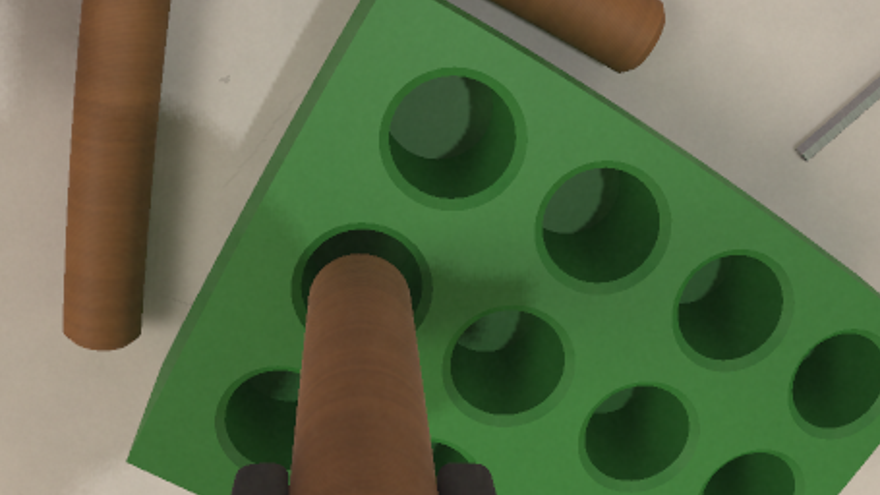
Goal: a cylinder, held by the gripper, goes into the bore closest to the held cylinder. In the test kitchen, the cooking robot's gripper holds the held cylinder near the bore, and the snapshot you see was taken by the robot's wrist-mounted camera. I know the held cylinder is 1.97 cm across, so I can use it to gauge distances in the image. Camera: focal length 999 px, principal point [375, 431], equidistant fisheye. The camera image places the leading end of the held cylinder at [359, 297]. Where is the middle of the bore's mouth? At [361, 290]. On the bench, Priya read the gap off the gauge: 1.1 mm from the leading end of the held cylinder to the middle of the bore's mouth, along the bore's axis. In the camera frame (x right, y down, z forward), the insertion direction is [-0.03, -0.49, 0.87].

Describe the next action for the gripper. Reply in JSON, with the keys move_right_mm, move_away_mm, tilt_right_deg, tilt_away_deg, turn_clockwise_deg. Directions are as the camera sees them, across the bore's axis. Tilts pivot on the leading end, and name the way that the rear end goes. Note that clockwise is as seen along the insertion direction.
{"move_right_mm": 0.5, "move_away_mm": -1.1, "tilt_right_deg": 0, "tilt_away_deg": 0, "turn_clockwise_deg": 0}
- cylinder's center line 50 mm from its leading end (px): [361, 422]
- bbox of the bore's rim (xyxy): [300, 232, 422, 345]
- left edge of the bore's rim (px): [300, 292]
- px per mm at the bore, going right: 5.1
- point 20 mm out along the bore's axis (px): [363, 331]
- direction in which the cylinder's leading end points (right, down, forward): [-0.02, -0.49, 0.87]
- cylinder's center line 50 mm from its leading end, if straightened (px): [363, 421]
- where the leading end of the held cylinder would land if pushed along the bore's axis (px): [359, 295]
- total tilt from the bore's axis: 0°
